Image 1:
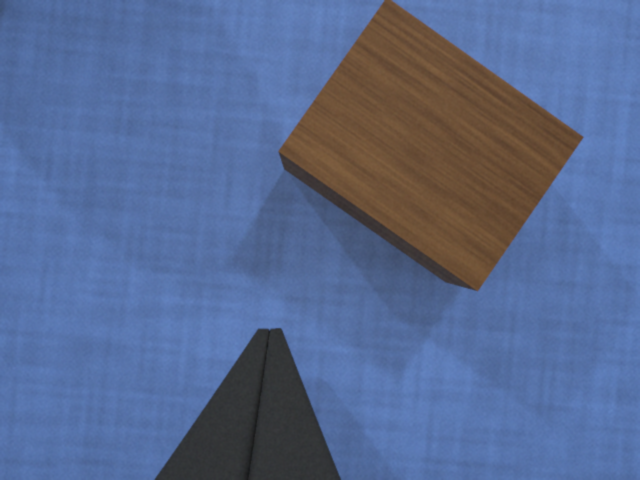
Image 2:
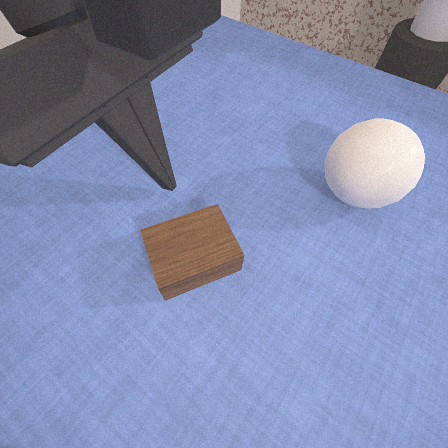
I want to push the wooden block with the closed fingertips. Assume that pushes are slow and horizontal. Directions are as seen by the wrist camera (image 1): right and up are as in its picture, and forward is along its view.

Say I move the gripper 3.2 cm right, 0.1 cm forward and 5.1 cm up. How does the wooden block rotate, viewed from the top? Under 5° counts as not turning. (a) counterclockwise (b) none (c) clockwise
c
